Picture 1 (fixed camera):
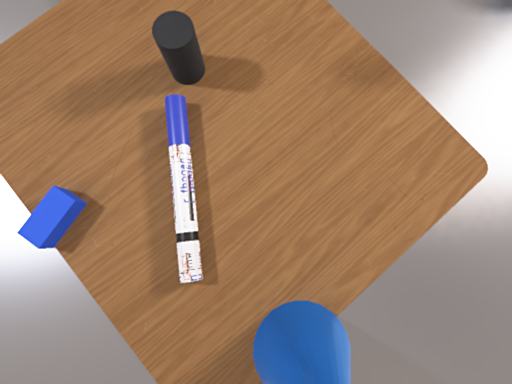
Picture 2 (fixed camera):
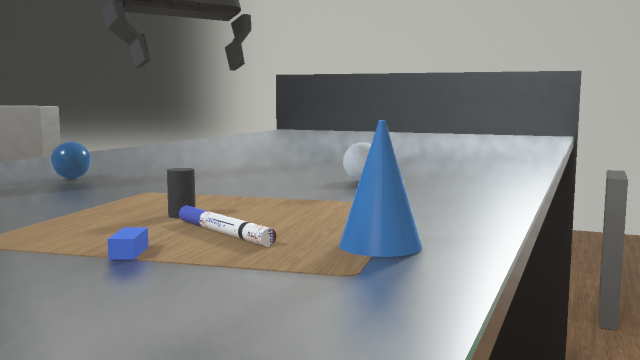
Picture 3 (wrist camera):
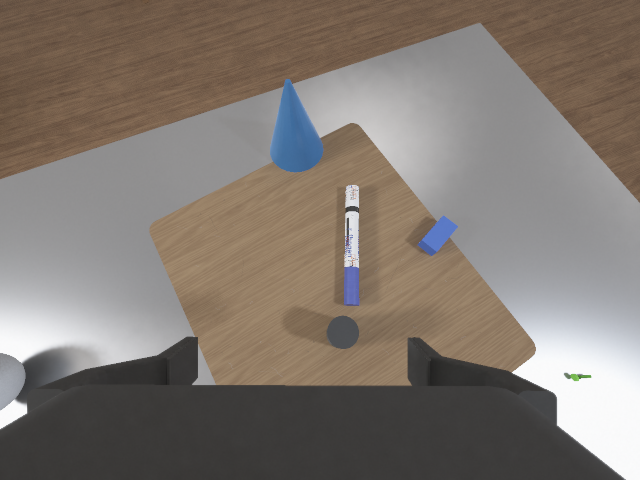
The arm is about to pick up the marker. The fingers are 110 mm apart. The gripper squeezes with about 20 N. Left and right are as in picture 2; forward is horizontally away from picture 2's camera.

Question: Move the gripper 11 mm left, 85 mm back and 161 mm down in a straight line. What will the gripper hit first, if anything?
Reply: The table
